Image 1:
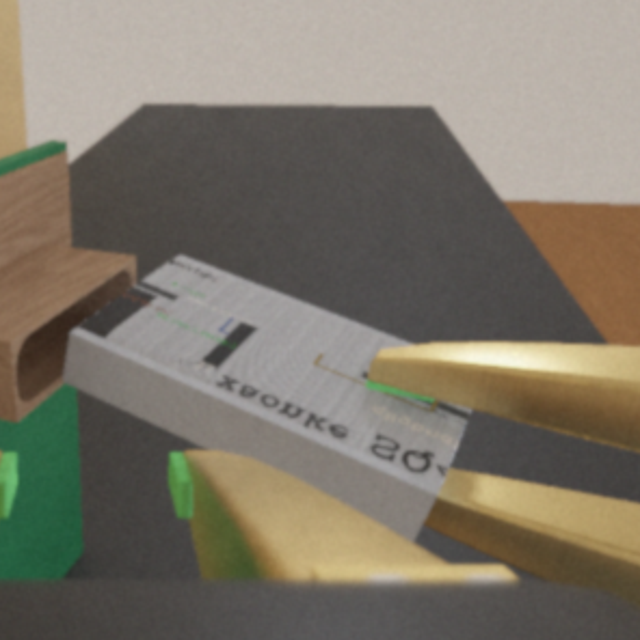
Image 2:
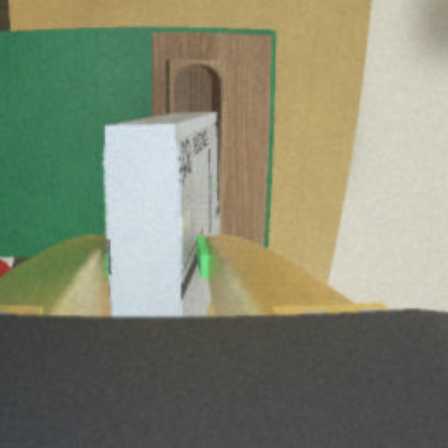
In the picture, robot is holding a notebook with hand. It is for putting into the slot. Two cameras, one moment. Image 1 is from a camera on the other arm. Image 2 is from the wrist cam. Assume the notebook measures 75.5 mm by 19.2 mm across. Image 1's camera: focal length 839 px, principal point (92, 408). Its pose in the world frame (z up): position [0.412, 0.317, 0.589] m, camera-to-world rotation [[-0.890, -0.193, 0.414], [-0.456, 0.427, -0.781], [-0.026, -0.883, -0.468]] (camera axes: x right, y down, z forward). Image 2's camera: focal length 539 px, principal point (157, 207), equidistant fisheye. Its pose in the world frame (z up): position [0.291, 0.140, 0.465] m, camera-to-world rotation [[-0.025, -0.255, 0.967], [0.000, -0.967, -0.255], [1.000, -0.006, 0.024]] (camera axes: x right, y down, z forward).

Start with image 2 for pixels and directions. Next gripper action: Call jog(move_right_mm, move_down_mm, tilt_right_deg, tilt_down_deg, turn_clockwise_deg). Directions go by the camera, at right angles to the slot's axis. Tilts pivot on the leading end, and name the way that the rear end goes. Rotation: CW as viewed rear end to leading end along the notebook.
jog(0.0, -20.1, 13, 3, 2)
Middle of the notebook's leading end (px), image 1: (127, 312)
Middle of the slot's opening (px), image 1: (82, 331)
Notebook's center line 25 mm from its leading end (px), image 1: (194, 340)
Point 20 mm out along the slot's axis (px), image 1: (140, 341)
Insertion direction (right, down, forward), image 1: [-0.89, -0.19, 0.41]
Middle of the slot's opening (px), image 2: (197, 151)
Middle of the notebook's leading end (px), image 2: (197, 198)
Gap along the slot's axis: 6.0 mm
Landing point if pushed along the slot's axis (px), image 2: (196, 194)
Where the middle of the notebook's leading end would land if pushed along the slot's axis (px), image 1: (110, 309)
